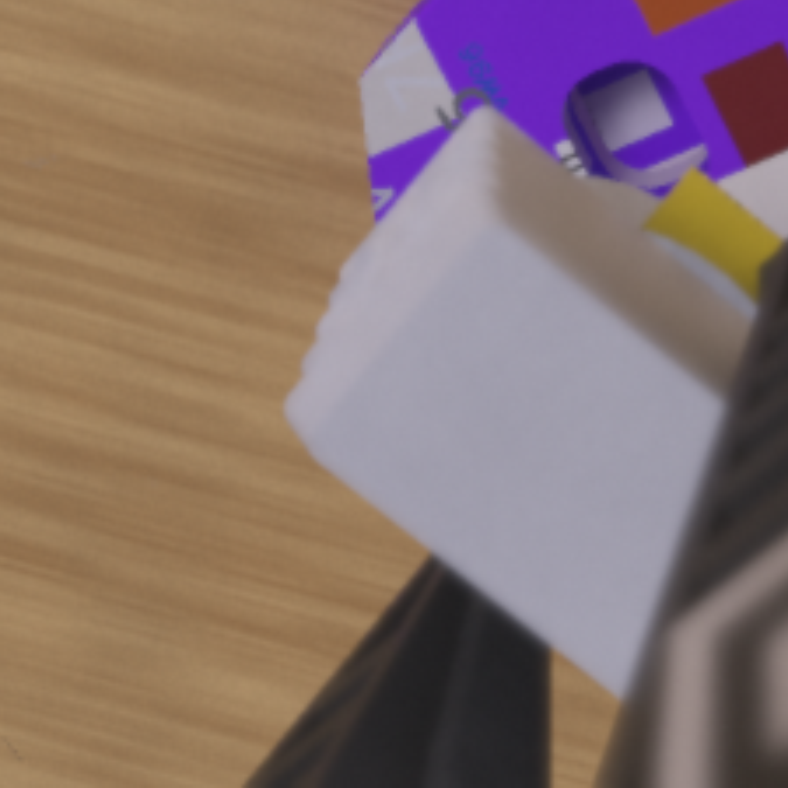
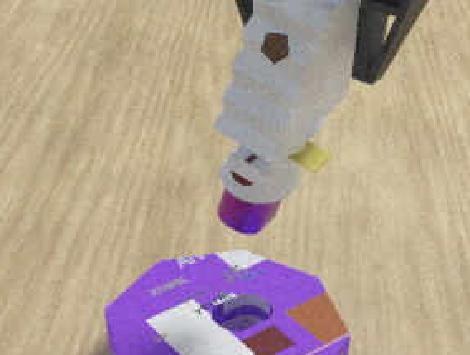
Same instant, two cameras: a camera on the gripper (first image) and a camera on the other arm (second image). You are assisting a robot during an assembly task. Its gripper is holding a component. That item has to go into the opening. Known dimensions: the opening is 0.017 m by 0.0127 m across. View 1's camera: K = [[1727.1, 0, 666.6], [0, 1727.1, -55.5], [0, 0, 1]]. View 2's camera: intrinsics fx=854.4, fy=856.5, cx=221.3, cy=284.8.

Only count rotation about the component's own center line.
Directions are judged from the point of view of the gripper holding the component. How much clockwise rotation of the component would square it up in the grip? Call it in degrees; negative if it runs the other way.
7
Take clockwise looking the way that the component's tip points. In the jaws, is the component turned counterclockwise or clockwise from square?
Counterclockwise
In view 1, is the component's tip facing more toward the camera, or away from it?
Away
